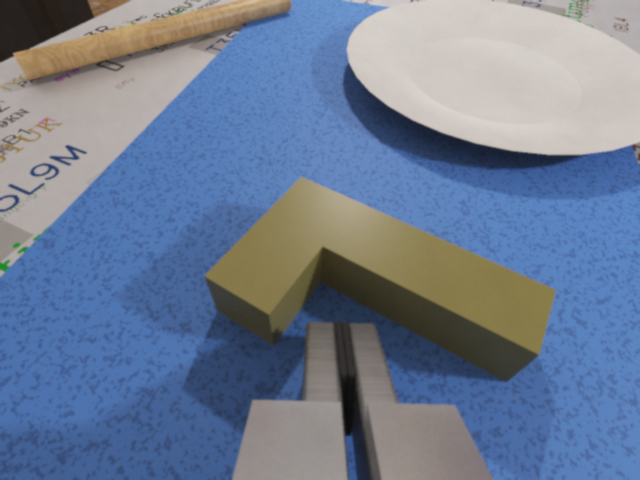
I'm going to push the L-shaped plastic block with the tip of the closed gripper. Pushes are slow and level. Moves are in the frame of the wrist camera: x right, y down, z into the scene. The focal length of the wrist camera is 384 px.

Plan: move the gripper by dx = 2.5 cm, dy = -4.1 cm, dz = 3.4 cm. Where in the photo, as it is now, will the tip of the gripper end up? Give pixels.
[390, 236]

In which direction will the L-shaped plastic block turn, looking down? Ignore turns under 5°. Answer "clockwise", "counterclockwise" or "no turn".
counterclockwise
